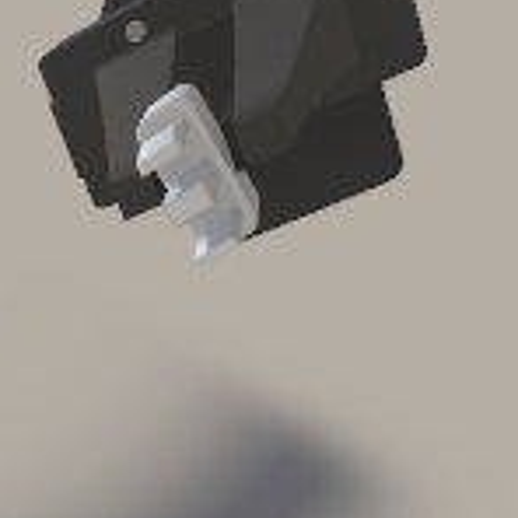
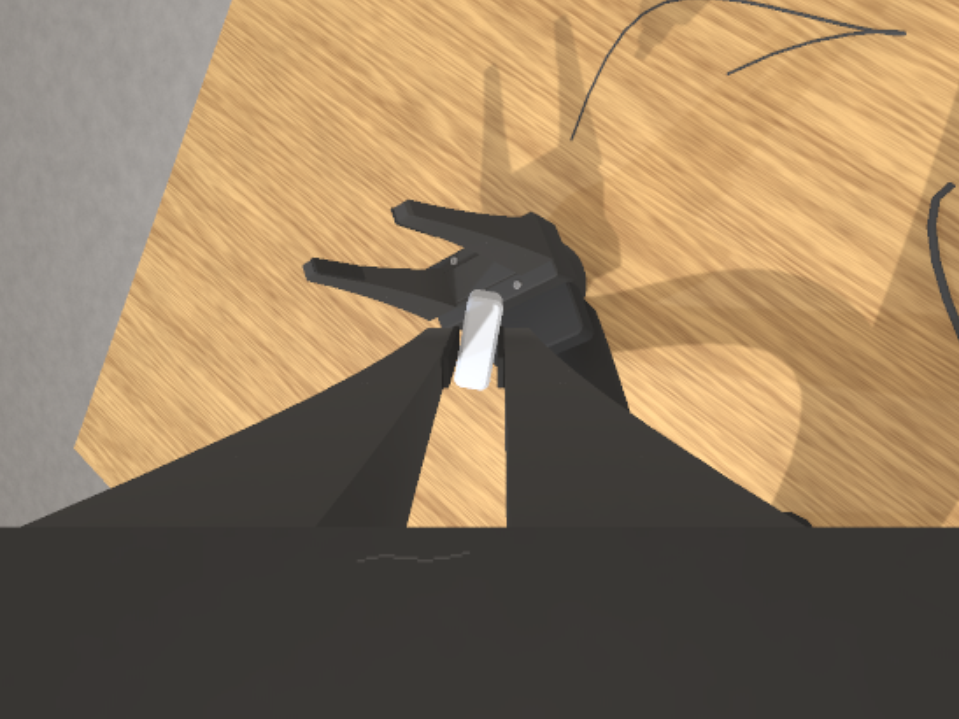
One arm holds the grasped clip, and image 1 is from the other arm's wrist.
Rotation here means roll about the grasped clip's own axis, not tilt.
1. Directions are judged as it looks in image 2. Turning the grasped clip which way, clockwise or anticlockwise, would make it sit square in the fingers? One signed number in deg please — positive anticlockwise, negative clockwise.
10.4

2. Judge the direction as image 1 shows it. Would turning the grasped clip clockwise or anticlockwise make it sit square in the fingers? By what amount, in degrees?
clockwise, 10.4 deg

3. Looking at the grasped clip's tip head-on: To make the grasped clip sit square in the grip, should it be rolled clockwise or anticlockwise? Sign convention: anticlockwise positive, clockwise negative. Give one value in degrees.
-10.4

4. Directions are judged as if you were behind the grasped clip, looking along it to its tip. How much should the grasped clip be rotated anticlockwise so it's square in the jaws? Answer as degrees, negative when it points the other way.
10.4
